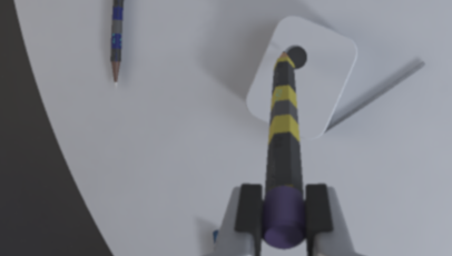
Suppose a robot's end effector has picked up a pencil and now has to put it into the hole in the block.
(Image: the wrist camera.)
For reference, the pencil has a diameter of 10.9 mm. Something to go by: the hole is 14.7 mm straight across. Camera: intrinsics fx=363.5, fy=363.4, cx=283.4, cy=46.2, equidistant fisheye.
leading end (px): (283, 51)
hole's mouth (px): (295, 57)
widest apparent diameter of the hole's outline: 25 px
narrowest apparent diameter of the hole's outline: 24 px
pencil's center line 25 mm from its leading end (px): (283, 66)
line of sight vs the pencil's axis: 18°
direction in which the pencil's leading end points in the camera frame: [0.00, -0.29, 0.96]

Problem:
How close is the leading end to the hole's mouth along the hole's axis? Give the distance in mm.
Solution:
Can't tell exactly when looking along the axis: probably 0 to 14 mm. A side view would settle it.
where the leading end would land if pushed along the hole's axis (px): (284, 51)
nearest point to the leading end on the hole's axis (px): (294, 57)

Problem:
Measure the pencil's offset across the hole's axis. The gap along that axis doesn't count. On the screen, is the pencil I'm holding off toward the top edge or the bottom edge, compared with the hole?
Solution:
top

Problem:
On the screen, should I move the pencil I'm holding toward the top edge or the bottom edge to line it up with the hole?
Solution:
bottom

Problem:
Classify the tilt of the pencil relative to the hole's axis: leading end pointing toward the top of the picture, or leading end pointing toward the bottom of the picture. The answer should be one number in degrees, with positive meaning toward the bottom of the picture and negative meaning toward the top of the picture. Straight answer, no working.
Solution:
-20

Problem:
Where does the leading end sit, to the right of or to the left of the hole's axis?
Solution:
left
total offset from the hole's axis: 7.3 mm
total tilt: 20°
